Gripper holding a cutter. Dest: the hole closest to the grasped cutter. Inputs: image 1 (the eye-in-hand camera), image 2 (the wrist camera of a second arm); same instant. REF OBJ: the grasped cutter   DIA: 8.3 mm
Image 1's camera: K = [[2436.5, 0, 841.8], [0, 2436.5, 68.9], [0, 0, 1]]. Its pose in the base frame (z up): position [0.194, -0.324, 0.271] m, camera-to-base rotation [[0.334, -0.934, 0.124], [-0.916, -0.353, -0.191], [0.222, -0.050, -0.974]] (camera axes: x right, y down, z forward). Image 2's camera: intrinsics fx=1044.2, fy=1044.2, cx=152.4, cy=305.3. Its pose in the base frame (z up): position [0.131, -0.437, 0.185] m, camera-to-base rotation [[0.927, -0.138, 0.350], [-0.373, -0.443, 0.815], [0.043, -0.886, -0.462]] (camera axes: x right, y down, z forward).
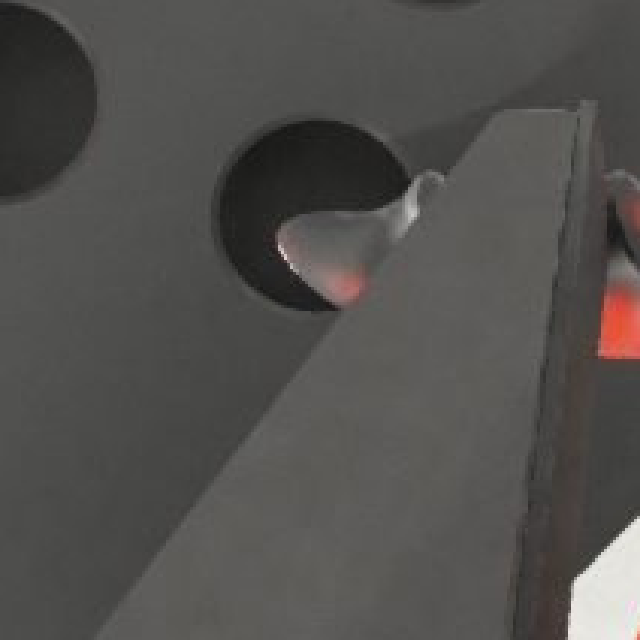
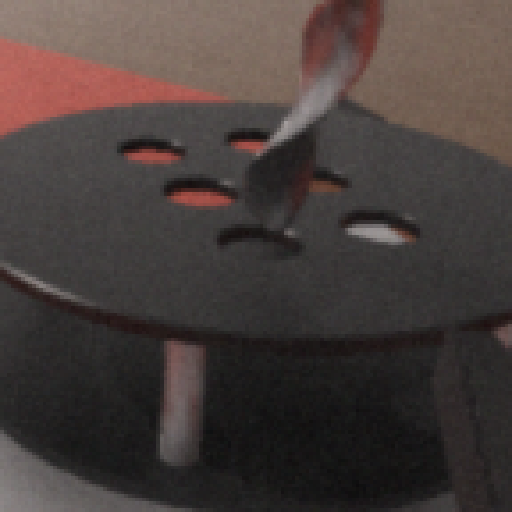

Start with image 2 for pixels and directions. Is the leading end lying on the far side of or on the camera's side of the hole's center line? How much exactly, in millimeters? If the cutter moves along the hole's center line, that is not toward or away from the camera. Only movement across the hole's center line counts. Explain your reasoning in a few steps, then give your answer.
Leading end at (263, 212), hole at (260, 241)
Gap along the axis ≈ 5.0 mm
Pushed straight in, it lands at (260, 248)
Its miss has a component of 6.9 px towards the camera
Scale that way ≈ 3.09 px/mm
Offset = 6.9 / 3.09 = 2.2 mm
Final answer: Camera's side, 2.2 mm
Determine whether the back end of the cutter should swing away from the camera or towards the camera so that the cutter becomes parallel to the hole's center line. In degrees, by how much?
Away, 13°
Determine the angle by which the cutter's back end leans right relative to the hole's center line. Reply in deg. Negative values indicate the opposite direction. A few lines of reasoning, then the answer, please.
Leading end at (263, 212)
20 mm back along its center line: (321, 79)
If it were straight, that would be at (278, 56)
The difference has a component of 44.1 px right
At about 8.64 px/mm, that's 44.1 / 8.64 = 5.1 mm
Its back end leans asin(5.1 / 20) = 15° that way, so its leading end points left
Final answer: 15
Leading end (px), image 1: (347, 246)
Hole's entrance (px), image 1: (318, 215)
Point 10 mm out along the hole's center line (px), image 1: (321, 217)
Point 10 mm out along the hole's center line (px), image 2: (267, 169)
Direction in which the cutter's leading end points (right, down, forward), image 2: [-0.26, 0.71, 0.66]
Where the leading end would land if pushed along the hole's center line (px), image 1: (345, 244)
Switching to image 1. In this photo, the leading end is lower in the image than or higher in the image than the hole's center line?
Lower
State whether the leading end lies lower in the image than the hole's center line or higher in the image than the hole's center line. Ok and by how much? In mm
Lower, 1.7 mm
